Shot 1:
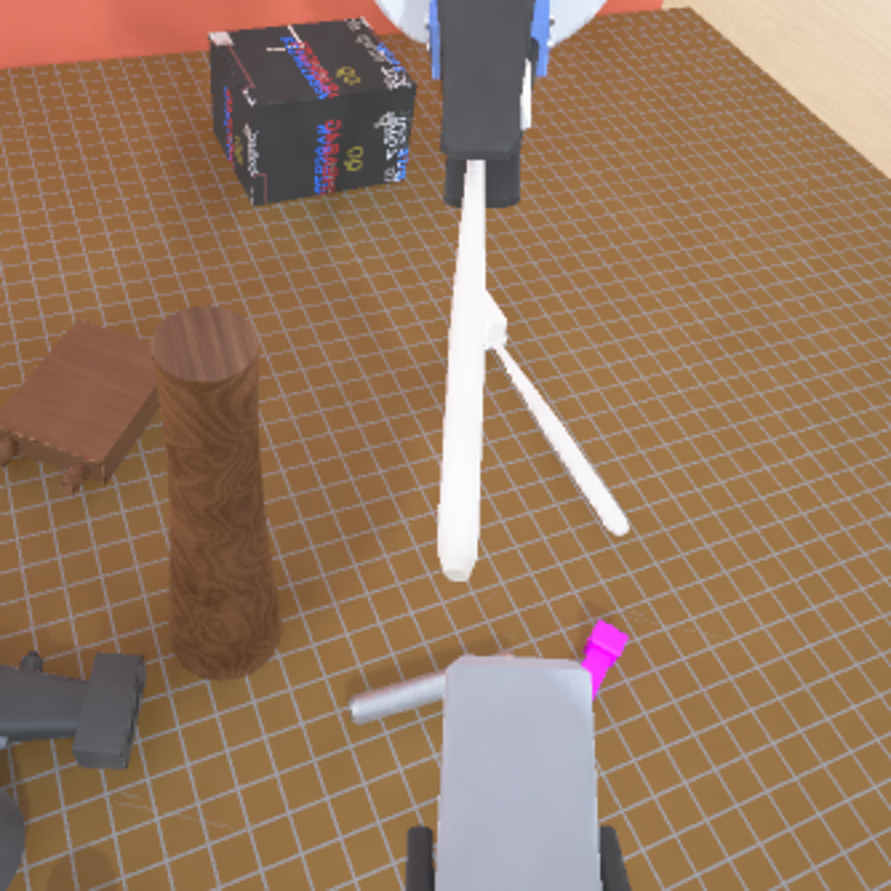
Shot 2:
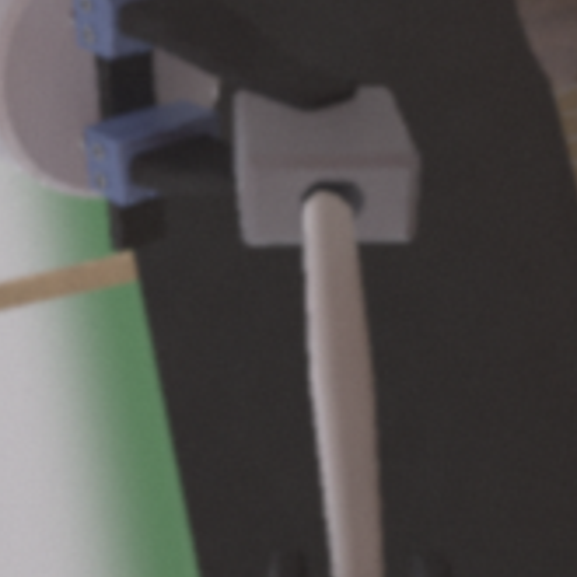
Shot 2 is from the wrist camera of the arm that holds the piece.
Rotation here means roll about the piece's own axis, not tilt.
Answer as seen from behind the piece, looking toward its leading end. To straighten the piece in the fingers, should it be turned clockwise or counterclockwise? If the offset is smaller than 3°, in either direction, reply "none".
Counterclockwise
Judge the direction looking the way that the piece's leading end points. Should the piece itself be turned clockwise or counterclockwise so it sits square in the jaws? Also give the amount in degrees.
Counterclockwise, 19°
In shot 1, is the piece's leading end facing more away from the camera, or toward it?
Toward
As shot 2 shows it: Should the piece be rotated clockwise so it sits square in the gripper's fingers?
No
